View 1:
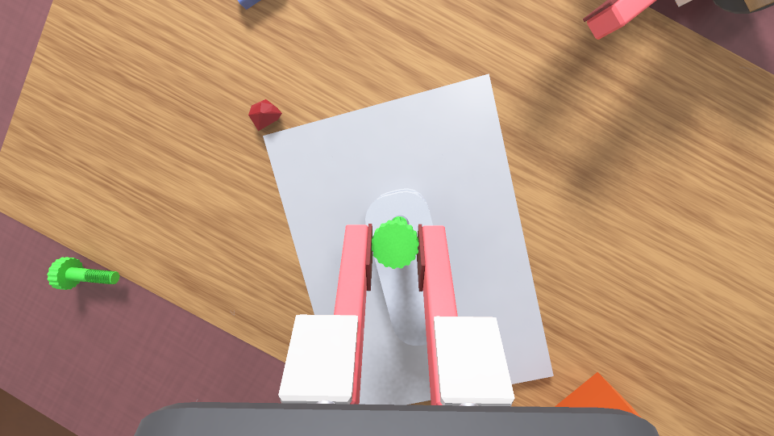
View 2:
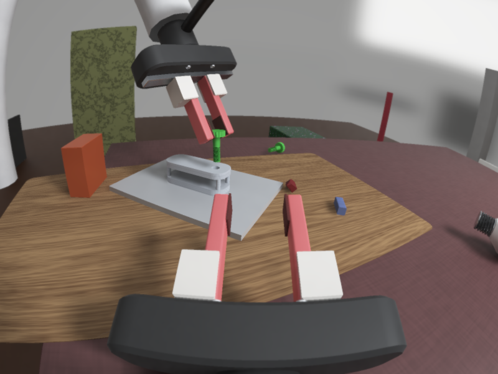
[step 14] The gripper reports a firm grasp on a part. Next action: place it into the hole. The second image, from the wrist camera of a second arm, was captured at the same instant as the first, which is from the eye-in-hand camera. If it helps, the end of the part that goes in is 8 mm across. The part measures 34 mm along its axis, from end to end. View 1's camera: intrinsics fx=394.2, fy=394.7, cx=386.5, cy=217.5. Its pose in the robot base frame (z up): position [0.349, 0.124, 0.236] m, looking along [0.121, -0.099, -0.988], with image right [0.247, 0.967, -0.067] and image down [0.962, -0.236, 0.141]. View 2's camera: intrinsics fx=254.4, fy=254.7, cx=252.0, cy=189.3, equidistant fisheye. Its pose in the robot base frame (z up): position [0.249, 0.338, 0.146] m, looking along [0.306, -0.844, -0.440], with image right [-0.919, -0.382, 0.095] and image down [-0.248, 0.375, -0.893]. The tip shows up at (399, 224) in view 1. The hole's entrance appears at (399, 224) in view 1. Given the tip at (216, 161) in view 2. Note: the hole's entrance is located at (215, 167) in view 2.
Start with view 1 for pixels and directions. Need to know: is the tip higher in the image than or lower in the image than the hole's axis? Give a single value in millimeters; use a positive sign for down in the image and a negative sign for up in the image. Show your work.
Tip at (399, 224), hole at (399, 224)
Gap along the axis ≈ 7.7 mm
Pushed straight in, it lands at (399, 221)
Its miss has a component of 2.9 px up in the image
Scale that way ≈ 1.99 px/mm
Offset = 2.9 / 1.99 = 1.5 mm
Final answer: -1.5
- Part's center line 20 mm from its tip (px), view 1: (396, 236)
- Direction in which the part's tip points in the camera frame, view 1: [0.08, -0.25, 0.97]
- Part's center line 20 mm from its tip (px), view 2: (216, 143)
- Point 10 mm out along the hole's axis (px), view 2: (215, 159)
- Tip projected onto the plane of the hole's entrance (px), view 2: (216, 168)
